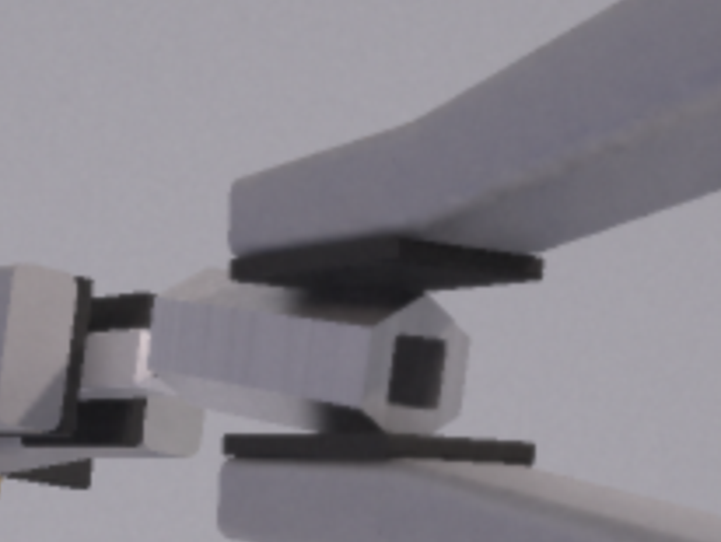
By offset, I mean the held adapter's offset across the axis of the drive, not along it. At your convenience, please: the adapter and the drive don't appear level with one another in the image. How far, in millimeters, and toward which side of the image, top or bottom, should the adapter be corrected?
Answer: Toward the bottom, 2 mm
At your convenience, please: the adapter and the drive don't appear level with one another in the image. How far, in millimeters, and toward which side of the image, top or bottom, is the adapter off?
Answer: Toward the top, 2 mm
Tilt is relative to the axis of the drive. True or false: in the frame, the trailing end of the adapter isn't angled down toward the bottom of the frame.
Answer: False
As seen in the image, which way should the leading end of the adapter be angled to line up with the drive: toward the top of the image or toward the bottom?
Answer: bottom
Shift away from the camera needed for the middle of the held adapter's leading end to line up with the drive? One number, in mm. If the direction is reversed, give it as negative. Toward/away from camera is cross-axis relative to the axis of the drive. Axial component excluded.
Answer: -2
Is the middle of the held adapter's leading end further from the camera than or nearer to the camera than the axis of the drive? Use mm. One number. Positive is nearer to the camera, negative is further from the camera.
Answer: -2
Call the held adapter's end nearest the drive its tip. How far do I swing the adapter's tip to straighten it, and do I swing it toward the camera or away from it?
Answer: 4°, away from the camera
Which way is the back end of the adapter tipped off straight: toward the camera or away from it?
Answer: The back end is tipped away from the camera.
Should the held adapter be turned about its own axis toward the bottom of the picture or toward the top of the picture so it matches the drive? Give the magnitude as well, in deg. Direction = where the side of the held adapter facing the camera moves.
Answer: 6° up
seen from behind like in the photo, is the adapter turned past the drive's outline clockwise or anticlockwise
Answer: anticlockwise
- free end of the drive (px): (169, 361)
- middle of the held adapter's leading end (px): (197, 336)
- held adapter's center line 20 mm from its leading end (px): (319, 356)
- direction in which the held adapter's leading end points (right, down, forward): [-0.62, -0.20, 0.76]
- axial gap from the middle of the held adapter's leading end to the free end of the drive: 3 mm
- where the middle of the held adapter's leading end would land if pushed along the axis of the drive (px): (182, 337)
